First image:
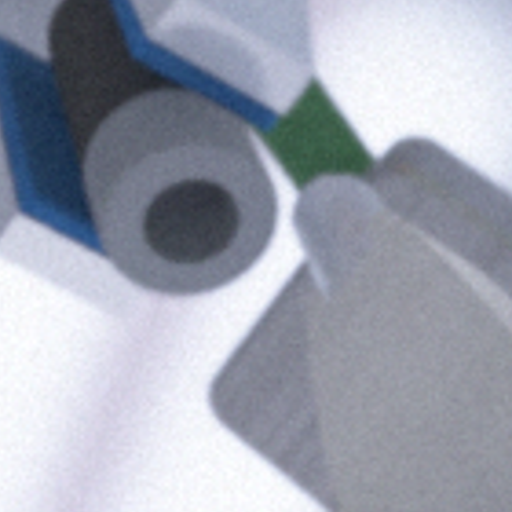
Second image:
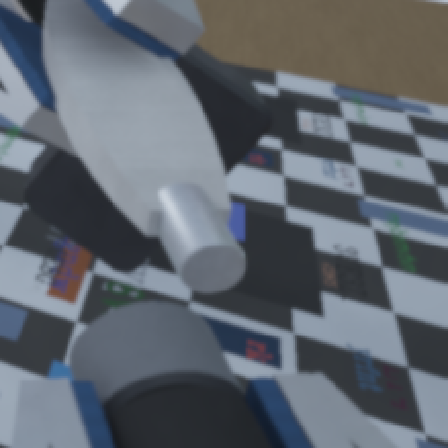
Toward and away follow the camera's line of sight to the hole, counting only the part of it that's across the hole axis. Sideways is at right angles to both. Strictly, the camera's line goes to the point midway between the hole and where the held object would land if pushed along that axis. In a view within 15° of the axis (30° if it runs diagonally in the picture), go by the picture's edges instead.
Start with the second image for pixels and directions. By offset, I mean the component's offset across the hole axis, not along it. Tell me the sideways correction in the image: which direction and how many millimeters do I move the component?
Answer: Left, 10.2 mm
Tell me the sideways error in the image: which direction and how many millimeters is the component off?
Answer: Right, 10.2 mm
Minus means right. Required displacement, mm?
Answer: 10.2 mm
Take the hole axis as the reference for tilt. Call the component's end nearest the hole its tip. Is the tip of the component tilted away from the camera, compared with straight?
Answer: No
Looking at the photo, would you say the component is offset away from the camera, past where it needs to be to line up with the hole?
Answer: No
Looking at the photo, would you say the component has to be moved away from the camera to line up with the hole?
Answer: Yes
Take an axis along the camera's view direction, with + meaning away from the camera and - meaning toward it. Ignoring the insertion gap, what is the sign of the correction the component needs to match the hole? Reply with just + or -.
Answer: +
